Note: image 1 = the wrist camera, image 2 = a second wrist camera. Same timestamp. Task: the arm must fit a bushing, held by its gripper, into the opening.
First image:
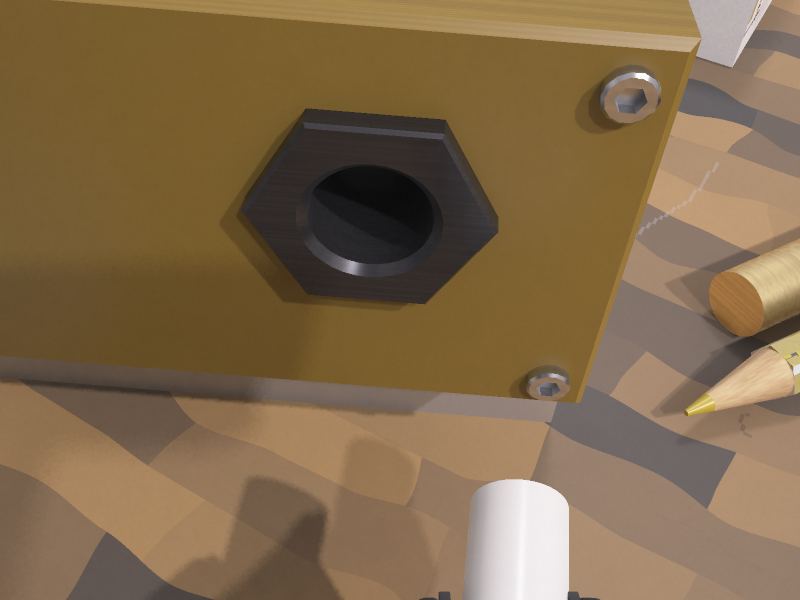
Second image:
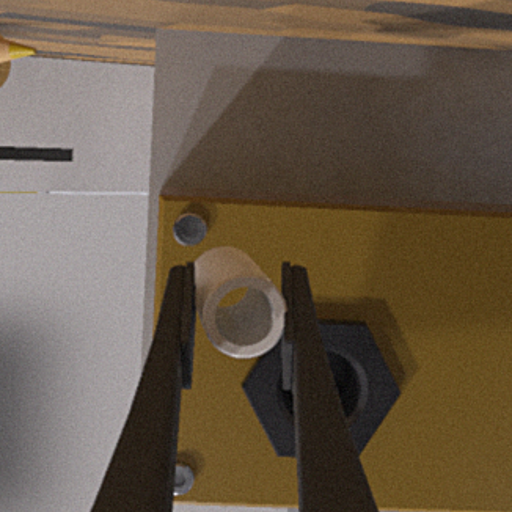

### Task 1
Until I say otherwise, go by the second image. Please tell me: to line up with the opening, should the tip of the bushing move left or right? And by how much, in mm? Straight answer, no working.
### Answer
right, 17.5 mm

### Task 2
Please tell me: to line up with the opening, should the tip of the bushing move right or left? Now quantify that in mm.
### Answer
right, 17.5 mm

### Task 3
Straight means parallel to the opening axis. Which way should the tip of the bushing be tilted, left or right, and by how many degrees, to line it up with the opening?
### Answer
Right, 4 degrees

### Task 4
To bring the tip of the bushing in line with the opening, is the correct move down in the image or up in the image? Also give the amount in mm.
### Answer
down, 22.5 mm

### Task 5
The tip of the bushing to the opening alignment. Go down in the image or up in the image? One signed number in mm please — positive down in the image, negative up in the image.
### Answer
22.5

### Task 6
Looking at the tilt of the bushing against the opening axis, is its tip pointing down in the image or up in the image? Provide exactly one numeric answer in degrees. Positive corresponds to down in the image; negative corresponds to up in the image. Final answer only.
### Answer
0
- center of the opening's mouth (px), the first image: [369, 224]
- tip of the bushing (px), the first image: [519, 507]
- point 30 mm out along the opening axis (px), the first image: [340, 459]
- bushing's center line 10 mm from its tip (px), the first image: [515, 593]
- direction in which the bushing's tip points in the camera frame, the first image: [0.13, -0.70, 0.70]
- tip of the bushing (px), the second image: [224, 281]
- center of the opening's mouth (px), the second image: [322, 391]
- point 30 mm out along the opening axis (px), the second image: [350, 450]
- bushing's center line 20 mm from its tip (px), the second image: [240, 309]
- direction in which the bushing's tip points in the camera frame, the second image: [-0.13, -0.11, 0.98]
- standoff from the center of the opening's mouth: 19.8 mm
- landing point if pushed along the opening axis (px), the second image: [220, 261]
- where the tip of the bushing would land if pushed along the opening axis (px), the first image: [513, 367]
